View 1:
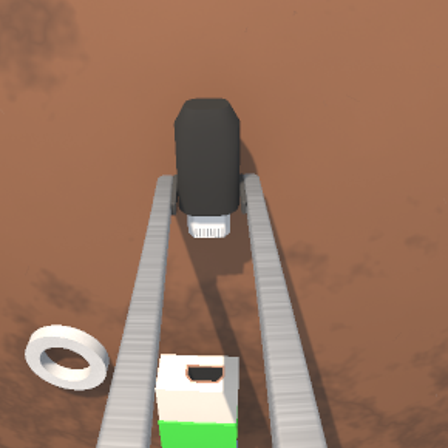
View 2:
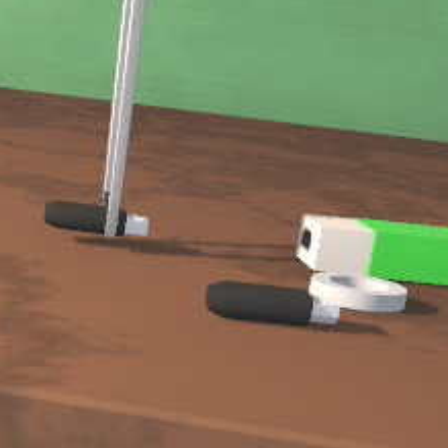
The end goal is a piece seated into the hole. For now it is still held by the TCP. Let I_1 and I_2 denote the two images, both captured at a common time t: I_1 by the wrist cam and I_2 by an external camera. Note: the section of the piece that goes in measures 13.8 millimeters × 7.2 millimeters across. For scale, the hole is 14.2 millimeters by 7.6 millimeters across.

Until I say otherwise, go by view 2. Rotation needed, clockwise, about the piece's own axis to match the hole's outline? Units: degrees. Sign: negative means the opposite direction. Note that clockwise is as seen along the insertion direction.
3
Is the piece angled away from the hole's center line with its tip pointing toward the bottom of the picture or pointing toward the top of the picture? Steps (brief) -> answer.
Tip at (146, 225)
30 mm back along its center line: (80, 217)
If it were straight, that would be at (80, 219)
The difference has a component of 2.0 px toward the top of the picture
At about 2.23 px/mm, that's 2.0 / 2.23 = 0.9 mm
Its back end leans asin(0.9 / 30) = 2° that way, so its tip points toward the bottom of the picture
Final answer: Down
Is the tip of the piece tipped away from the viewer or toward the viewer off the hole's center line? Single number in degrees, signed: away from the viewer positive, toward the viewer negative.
0
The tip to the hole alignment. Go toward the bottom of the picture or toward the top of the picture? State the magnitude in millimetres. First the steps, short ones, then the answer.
Tip at (146, 225), hole at (306, 239)
Gap along the axis ≈ 72.9 mm
Pushed straight in, it lands at (304, 241)
Its miss has a component of 3.1 px toward the bottom of the picture
Scale that way ≈ 2.22 px/mm
Offset = 3.1 / 2.22 = 1.4 mm
Final answer: 1.4 mm up
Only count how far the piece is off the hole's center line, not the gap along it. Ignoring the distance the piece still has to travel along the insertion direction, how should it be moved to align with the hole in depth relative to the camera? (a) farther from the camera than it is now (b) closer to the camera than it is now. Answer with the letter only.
b
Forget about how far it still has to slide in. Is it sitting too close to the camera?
No
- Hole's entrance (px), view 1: (204, 374)
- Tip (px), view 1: (209, 231)
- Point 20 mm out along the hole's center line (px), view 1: (204, 342)
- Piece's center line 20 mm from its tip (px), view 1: (208, 180)
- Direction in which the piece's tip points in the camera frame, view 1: [0.04, 0.88, 0.46]
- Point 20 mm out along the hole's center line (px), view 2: (263, 234)
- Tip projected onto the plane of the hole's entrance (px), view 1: (211, 370)
